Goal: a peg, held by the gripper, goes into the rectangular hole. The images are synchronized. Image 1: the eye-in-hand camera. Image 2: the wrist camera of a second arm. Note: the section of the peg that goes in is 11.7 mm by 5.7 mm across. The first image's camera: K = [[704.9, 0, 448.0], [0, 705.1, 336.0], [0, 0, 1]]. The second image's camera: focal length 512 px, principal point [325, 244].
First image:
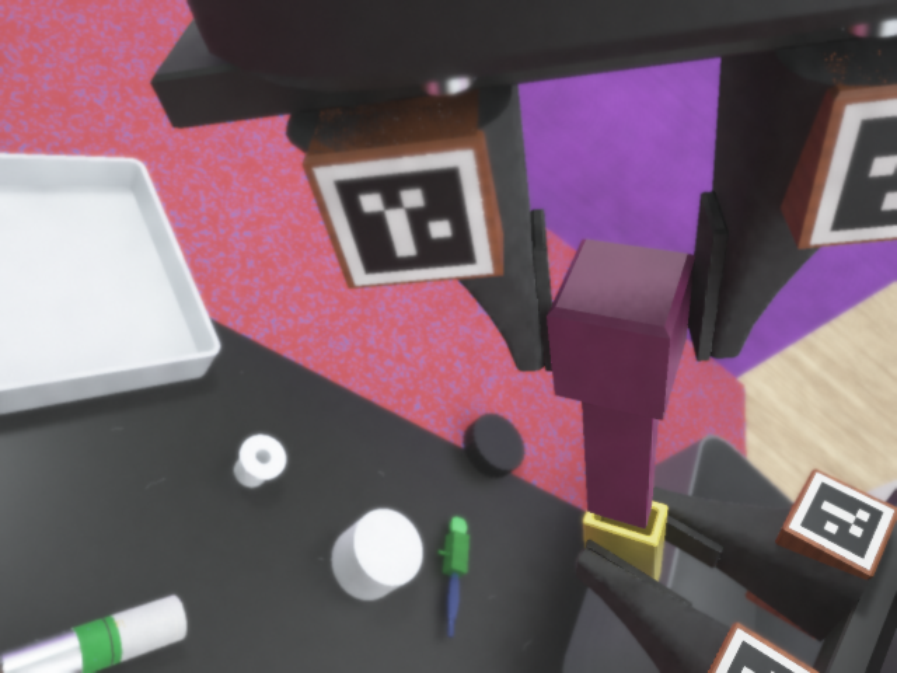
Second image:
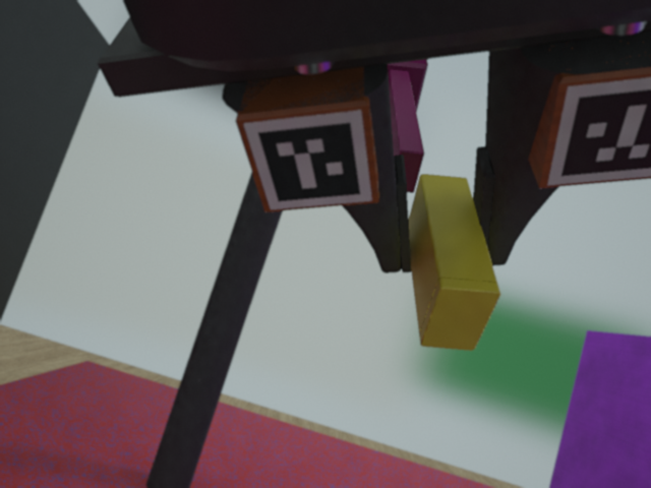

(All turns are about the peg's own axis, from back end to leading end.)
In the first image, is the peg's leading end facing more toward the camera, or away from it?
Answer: away
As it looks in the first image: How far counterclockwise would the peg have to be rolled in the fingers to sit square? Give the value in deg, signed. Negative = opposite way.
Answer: 20.8
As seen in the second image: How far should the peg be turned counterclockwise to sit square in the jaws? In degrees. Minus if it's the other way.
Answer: -20.8
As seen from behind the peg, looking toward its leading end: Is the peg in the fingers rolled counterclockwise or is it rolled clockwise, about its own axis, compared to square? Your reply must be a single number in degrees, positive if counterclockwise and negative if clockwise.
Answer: -20.8
